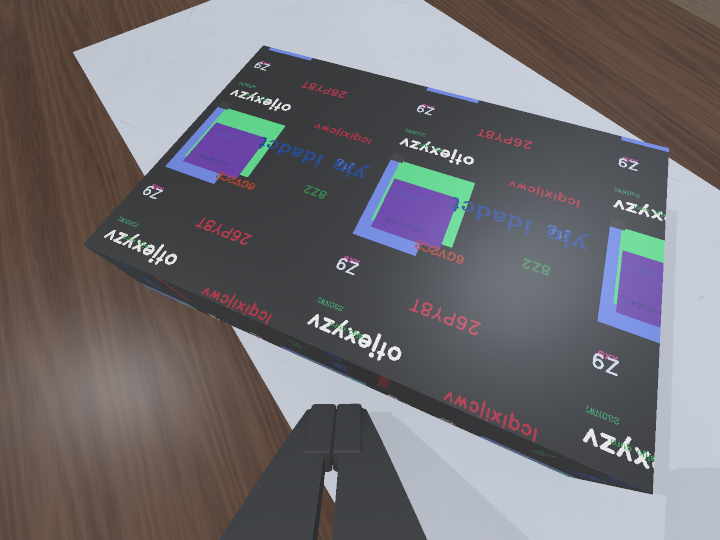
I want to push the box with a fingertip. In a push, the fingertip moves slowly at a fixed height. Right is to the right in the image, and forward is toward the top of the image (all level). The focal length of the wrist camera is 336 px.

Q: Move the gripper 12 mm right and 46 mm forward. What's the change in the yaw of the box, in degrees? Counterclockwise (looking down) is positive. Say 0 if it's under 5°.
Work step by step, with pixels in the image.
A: The push goes from (337, 412) to (372, 283).
In the image, it goes mostly up.
The center of mass is at (389, 223). Projected to the push's height, it's at (388, 233).
The push's line passes through the center of mass.
Pushing up, through the center of mass, slides it with almost no turn.
Answer: 0

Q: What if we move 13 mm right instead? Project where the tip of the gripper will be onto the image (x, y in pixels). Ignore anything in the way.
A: (377, 412)

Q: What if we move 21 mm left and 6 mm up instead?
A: (268, 411)

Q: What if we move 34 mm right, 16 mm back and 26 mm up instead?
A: (471, 482)
